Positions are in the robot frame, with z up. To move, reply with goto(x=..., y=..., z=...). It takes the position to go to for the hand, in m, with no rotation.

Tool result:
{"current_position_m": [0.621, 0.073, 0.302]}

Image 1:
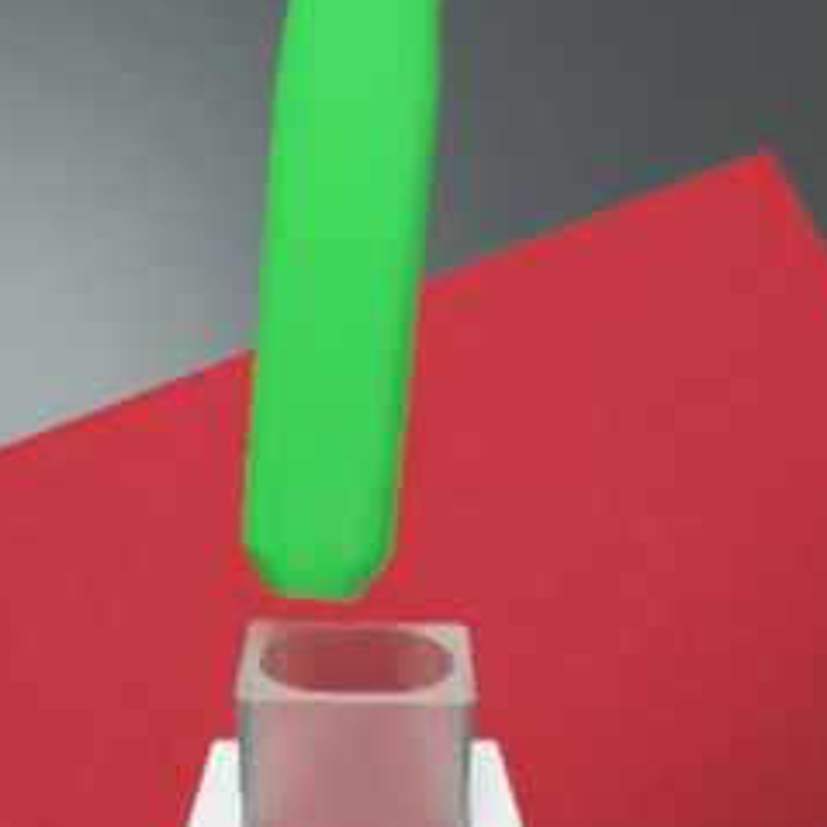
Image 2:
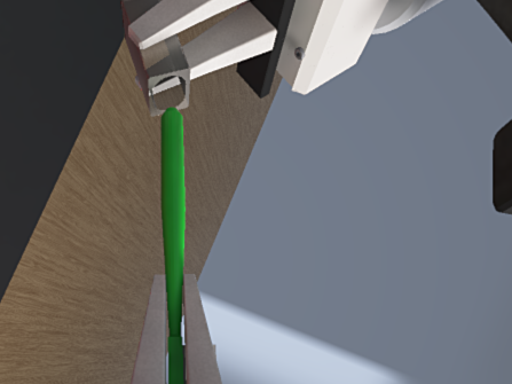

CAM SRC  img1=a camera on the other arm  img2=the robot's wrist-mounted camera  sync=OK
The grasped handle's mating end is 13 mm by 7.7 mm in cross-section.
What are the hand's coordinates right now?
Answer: [0.621, 0.073, 0.302]
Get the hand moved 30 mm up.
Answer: goto(x=0.621, y=0.073, z=0.332)
